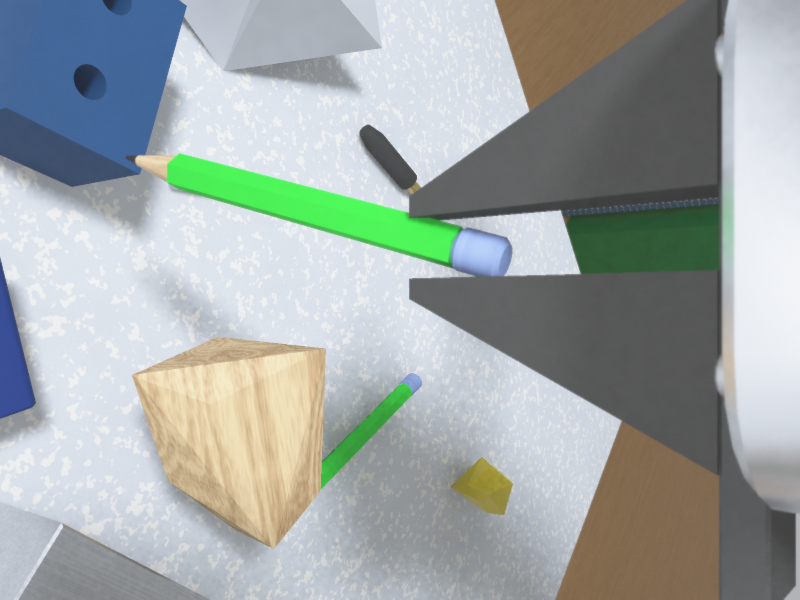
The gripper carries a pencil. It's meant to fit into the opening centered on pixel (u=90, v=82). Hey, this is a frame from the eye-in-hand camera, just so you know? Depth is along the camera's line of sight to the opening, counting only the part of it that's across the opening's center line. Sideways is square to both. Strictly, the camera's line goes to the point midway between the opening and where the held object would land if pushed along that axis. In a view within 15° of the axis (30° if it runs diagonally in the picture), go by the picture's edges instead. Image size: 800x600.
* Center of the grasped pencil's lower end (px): (126, 157)
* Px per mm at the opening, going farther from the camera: 3.7
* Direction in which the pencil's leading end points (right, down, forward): [-0.87, -0.27, 0.41]
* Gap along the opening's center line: 16.9 mm
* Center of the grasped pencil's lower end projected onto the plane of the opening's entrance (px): (85, 166)
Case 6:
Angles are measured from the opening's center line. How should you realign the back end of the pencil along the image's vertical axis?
Tilt it up
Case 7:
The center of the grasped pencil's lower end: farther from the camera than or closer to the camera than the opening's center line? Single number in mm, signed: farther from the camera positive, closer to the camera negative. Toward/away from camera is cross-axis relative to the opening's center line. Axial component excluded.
-9.6
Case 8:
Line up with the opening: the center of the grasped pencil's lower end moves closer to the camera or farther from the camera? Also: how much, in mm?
Farther, 9.6 mm
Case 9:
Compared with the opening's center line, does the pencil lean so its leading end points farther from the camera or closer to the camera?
Closer
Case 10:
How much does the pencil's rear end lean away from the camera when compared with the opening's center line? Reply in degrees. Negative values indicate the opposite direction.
3
